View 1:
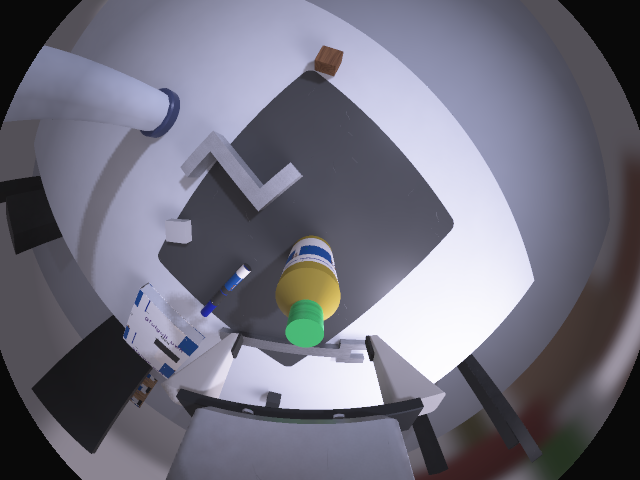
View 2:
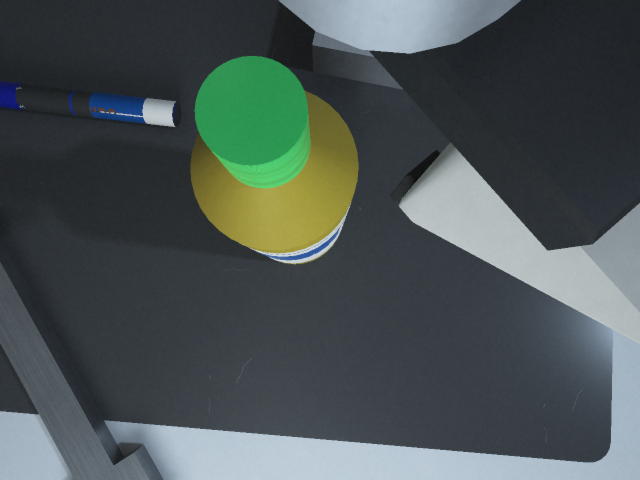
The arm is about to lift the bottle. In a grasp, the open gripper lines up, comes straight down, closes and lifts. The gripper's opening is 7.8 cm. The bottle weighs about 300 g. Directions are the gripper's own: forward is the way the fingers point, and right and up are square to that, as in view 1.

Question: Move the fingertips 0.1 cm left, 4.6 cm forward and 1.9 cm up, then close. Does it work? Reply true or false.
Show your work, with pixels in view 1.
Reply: Open fingertips: [256, 280] and [354, 281]
Their height above the table: 15.0 cm
Way in: clear.
Between the pads: nothing. They close 1.2 cm to the side of it.
Answer: false

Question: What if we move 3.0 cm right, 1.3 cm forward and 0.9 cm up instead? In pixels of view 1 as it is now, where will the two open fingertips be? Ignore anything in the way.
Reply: [289, 317] and [405, 312]

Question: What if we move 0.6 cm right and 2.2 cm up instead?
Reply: [245, 309] and [378, 309]

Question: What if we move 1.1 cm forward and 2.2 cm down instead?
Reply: [252, 350] and [359, 351]

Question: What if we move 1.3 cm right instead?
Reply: [262, 338] and [385, 337]

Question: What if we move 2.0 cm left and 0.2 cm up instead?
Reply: [215, 331] and [333, 338]

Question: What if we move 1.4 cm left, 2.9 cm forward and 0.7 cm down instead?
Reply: [239, 319] and [338, 322]

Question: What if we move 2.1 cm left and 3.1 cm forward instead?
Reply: [229, 309] and [329, 313]

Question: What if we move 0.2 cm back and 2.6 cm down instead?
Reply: [249, 365] and [361, 367]
